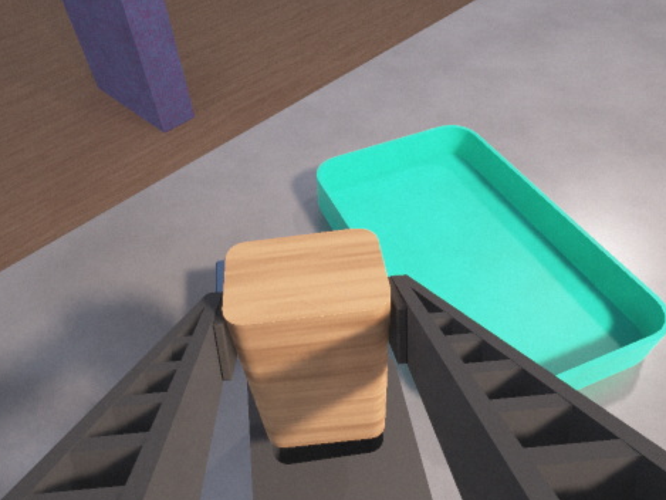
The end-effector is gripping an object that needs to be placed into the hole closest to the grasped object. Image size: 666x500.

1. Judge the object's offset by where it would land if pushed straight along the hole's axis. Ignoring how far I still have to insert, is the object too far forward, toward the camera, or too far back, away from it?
It's too far forward.
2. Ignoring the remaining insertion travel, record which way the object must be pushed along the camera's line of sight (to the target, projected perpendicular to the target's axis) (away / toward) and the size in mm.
Away, 1 mm
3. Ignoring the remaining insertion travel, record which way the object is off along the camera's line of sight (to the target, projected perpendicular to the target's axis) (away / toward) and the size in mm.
Toward, 1 mm
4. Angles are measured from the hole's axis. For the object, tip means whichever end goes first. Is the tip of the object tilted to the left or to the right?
The tip is tilted to the right.
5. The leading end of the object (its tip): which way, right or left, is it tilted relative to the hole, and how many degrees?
Right, 2°
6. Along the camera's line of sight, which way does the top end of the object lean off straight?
Away from the camera
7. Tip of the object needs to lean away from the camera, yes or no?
Yes
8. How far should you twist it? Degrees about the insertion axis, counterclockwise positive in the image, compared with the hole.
+3
